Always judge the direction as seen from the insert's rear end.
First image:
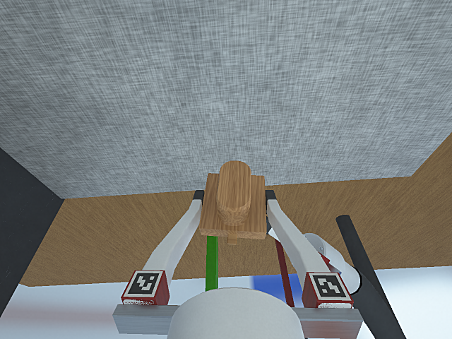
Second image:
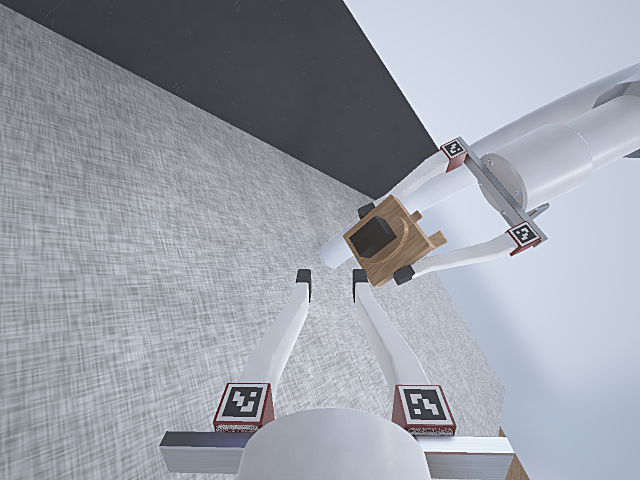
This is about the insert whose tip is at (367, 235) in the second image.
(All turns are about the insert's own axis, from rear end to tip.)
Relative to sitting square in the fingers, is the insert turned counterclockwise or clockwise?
Clockwise
